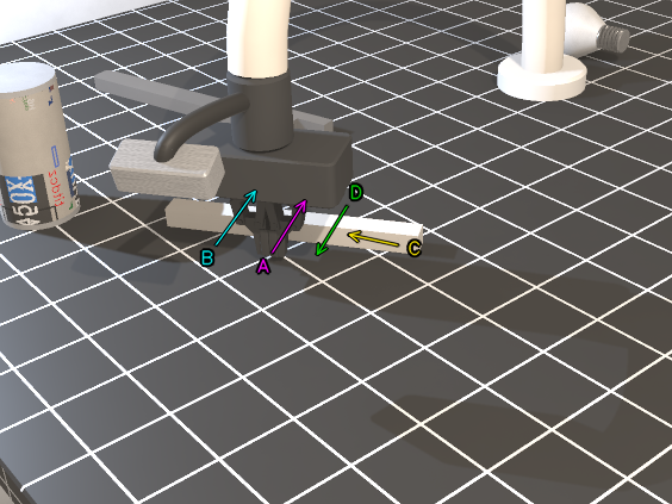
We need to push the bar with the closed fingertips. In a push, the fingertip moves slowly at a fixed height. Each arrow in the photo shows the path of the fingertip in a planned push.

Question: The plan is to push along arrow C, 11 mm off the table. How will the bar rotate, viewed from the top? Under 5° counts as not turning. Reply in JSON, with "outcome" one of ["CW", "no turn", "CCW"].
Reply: {"outcome": "no turn"}

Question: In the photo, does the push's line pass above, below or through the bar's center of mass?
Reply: Through it

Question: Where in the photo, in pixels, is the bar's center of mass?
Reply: [291, 225]

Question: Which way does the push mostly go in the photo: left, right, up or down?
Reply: left

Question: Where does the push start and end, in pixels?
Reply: From [397, 245] to [349, 234]
